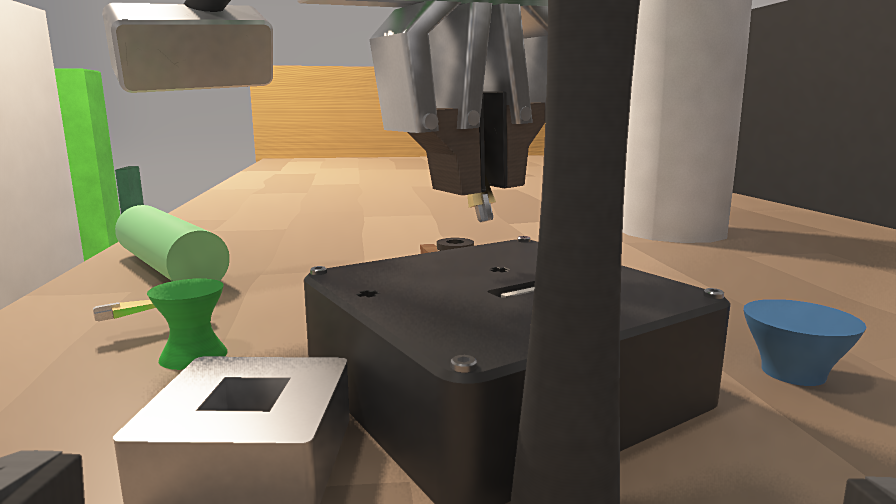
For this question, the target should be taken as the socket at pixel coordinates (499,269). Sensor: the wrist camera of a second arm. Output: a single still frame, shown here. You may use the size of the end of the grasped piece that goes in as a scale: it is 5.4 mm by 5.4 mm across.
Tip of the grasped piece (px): [486, 221]
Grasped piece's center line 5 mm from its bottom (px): [482, 206]
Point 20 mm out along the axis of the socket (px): [500, 209]
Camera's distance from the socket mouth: 19.3 cm
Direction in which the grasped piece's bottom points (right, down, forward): [0.23, 0.97, -0.04]
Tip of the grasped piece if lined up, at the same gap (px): [500, 225]
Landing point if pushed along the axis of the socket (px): [485, 263]
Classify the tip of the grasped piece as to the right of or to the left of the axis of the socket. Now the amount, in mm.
Left, 4.6 mm
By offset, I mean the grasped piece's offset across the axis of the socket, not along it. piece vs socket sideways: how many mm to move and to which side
4.6 mm, right
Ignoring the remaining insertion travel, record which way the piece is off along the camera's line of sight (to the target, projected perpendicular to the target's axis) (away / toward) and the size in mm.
Away, 7.5 mm
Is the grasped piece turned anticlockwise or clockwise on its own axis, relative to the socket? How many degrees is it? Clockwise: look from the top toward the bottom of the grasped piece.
Can't tell exactly from this view: somewhere between 7.0° clockwise and 23.0° anticlockwise. A closer look or another angle would help.
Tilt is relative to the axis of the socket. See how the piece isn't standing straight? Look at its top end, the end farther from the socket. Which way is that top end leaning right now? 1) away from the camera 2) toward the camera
1
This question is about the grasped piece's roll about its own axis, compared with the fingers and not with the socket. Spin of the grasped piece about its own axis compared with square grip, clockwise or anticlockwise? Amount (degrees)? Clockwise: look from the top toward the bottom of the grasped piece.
Unclear from this view: probably between 21.0° clockwise and 9.0° anticlockwise. I'd look again from closer, or from another side.
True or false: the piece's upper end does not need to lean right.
false
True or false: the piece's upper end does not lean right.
true
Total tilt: 21.2°
